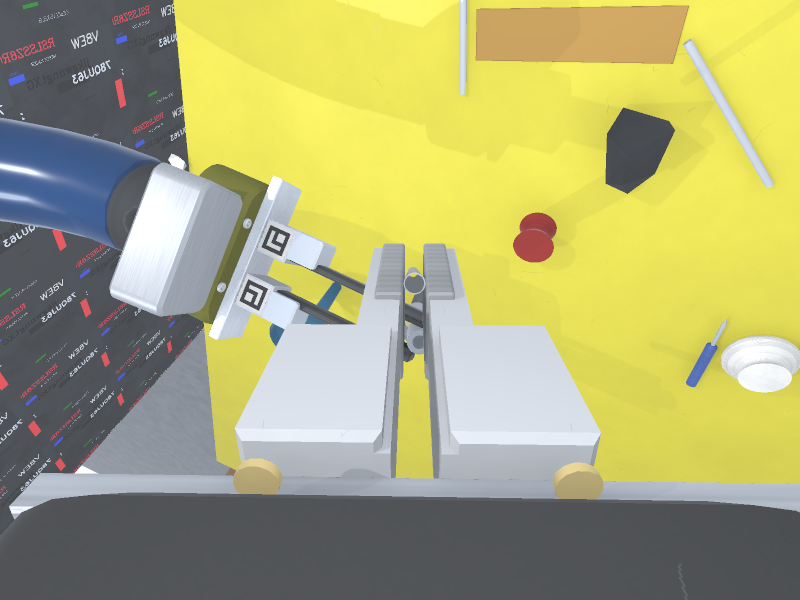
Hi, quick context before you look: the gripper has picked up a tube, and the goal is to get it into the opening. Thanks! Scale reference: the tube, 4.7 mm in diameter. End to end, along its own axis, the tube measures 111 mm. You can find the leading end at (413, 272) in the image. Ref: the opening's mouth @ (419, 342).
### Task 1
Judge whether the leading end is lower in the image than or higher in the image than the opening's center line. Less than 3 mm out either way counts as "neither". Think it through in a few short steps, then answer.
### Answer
Leading end at (413, 272), opening at (419, 342)
Gap along the axis ≈ 2.3 mm
Pushed straight in, it lands at (413, 272)
Its miss has a component of 70.0 px up in the image
Scale that way ≈ 2.19 px/mm
Offset = 70.0 / 2.19 = 32.0 mm
Answer: higher
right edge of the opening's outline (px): (426, 342)
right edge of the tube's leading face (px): (418, 272)
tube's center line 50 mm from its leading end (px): (413, 275)
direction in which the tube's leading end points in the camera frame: [0.02, -0.08, 1.00]
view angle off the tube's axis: 1°
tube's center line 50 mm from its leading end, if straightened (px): (413, 275)
